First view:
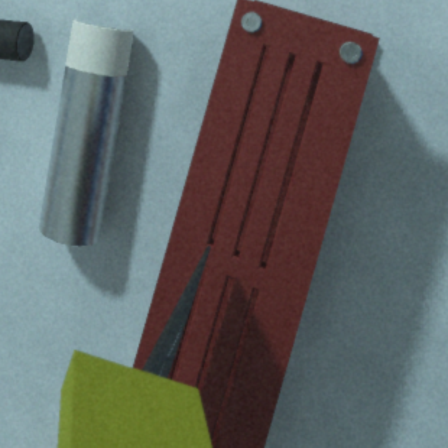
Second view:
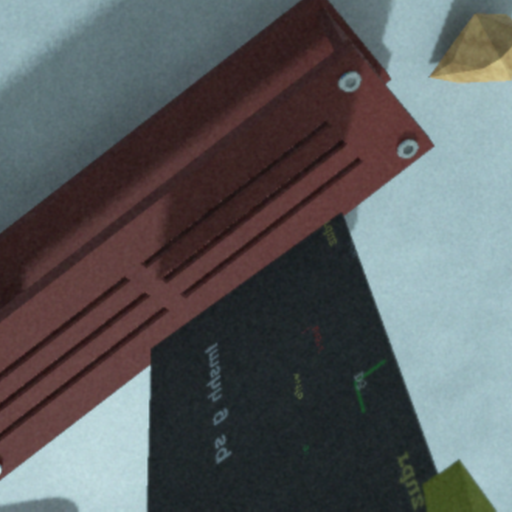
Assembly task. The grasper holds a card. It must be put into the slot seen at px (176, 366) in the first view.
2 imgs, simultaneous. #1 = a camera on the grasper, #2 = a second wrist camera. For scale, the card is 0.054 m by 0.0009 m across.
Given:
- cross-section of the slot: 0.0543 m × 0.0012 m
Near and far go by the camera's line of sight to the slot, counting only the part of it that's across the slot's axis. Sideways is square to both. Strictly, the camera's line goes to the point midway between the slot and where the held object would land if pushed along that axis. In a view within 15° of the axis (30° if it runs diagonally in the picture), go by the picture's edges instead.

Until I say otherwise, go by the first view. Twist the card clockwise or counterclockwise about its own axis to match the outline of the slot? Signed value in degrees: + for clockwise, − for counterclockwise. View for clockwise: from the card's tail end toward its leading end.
-2

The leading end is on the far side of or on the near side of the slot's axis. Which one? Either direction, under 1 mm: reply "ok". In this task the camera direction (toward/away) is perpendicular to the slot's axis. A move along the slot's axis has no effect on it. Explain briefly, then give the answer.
The first view: leading end at (175, 348), slot at (176, 366)
The second view: leading end at (247, 280), slot at (271, 227)
Let g be the gap along the axis, d the offset away from the first view's camera, and s the offset to the right in the first view
s ≈ -2.0 mm
In the first view it looks -3.2 mm out along the axis: 0.51 g + 0.86 d + 0.01 s = -3.2
In the second view it looks 9.6 mm out along the axis: 0.66 g - 0.24 d - 0.71 s = 9.6
Solving: g = 9.1 mm, d = -9.1 mm
Final answer: near side

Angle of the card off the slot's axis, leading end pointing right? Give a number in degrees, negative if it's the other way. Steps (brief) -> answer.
Leading end at (175, 348)
10 mm back along its center line: (165, 369)
If it were straight, that would be at (165, 369)
The difference has a component of 0.7 px right
At about 4.67 px/mm, that's 0.7 / 4.67 = 0.1 mm
Its tail end leans asin(0.1 / 10) = 1° that way, so its leading end points left
Final answer: -1

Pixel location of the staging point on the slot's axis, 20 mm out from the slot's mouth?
(155, 410)

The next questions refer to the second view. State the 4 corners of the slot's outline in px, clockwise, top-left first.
(185, 291), (355, 160), (357, 163), (189, 293)

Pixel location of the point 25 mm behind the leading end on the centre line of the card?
(261, 375)

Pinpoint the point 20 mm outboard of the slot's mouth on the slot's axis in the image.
(285, 290)

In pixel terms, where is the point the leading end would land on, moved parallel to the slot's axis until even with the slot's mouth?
(242, 252)

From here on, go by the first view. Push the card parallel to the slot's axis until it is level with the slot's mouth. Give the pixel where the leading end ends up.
(184, 331)

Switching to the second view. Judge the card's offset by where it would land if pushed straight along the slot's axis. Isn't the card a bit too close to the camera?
No
